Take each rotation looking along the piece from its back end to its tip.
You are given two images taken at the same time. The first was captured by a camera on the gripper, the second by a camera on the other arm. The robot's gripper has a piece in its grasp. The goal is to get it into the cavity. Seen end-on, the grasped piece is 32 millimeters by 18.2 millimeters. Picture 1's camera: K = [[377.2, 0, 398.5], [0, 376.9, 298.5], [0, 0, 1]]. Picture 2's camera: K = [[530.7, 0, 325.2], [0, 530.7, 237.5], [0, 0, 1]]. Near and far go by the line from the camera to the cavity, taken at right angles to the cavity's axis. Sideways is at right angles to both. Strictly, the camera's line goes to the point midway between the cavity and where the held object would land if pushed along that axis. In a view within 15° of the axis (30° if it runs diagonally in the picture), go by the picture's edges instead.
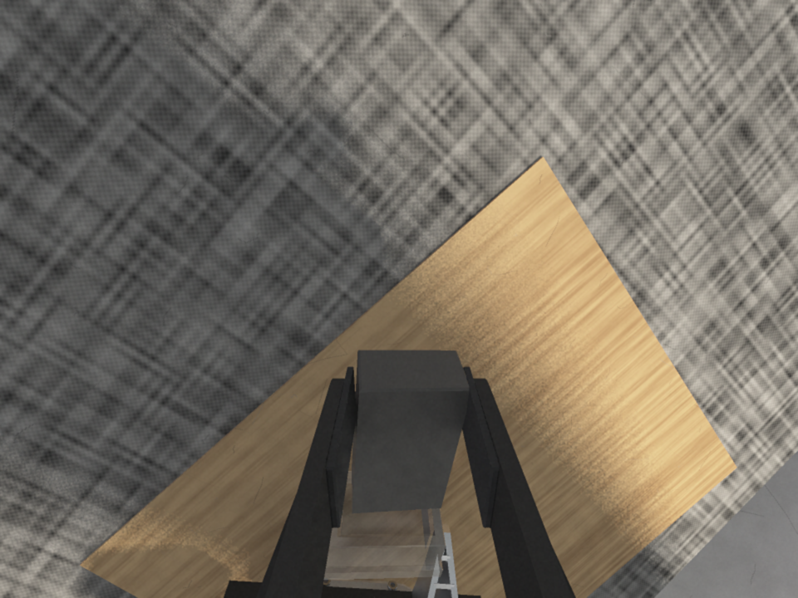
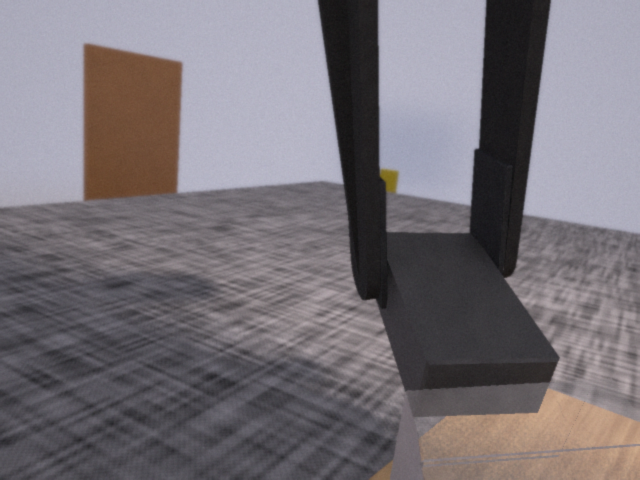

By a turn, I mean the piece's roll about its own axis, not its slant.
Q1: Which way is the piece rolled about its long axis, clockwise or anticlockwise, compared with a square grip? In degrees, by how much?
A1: 7° anticlockwise
